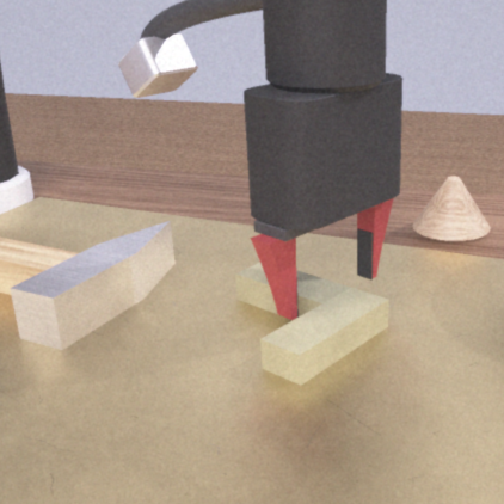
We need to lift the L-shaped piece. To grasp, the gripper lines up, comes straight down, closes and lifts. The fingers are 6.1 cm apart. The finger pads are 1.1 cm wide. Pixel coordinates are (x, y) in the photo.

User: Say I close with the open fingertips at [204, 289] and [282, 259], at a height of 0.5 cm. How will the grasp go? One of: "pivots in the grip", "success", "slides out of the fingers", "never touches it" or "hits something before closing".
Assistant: never touches it
